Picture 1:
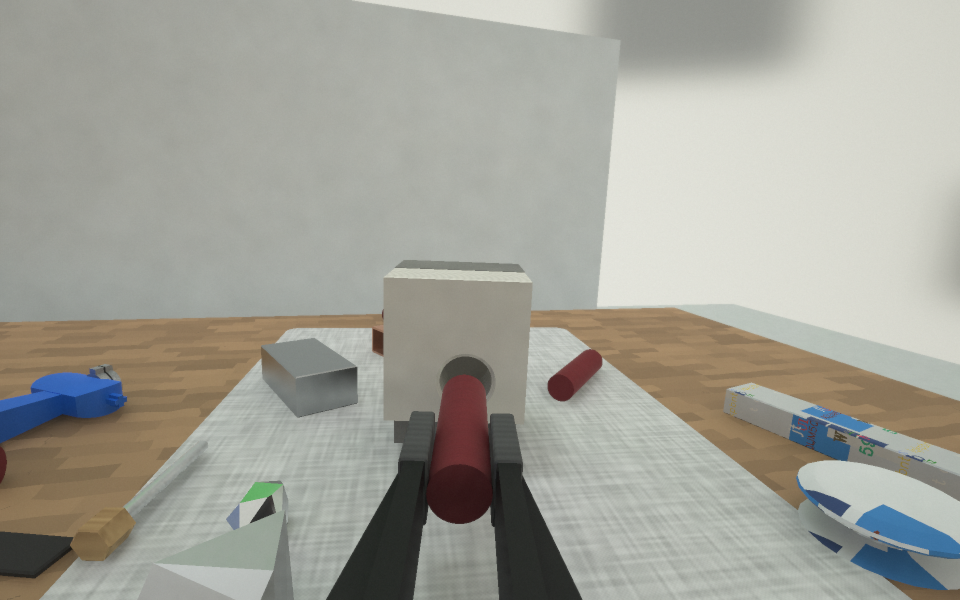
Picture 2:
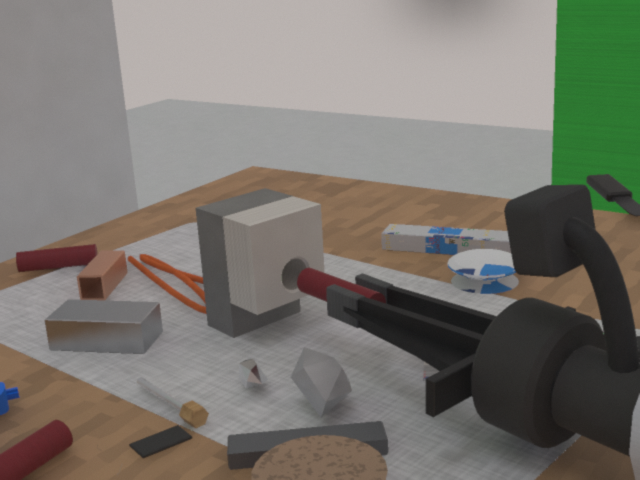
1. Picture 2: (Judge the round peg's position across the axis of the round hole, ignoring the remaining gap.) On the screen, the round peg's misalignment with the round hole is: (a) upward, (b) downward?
(b) downward

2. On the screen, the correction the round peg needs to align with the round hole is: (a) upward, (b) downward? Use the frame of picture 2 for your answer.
(a) upward

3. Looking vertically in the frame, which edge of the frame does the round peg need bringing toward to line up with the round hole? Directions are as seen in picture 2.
The top edge
